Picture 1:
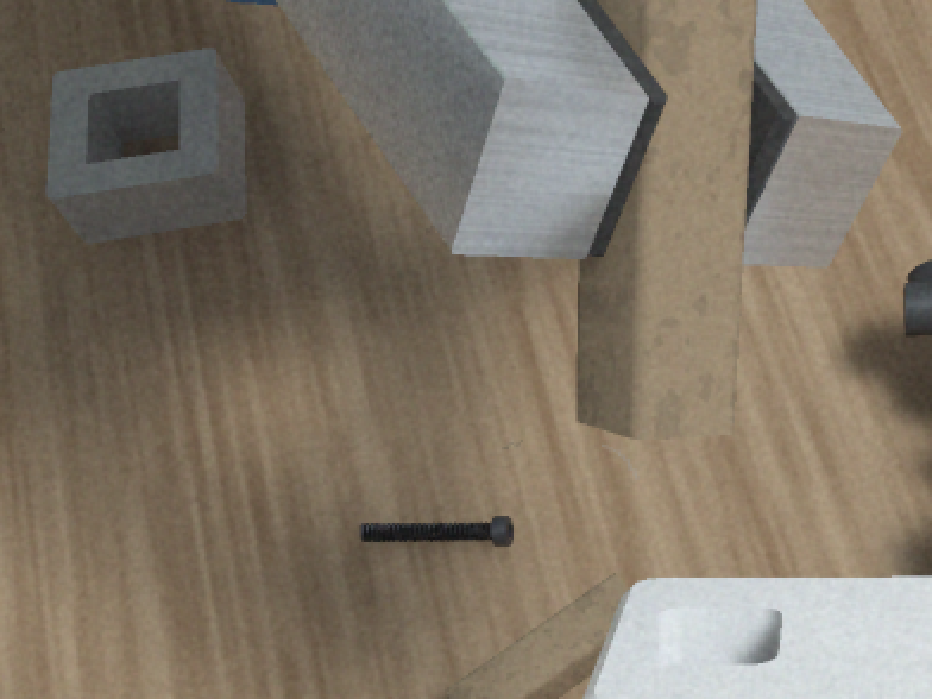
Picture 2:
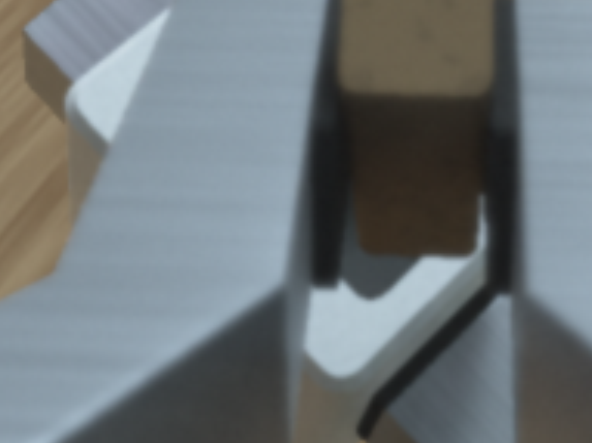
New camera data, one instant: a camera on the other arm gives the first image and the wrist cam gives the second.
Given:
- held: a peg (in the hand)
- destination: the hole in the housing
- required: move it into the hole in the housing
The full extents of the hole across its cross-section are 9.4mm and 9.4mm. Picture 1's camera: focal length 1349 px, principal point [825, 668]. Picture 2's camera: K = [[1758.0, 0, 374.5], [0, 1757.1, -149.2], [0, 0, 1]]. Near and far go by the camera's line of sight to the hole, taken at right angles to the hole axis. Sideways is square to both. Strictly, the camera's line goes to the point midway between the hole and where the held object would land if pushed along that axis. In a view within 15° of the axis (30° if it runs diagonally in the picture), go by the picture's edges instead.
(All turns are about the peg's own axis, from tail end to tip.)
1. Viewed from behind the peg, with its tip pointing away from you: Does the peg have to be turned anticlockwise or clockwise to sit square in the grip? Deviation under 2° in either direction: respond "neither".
neither
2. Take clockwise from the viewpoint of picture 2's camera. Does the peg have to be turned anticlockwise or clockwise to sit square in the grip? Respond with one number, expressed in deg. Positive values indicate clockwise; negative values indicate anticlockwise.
0
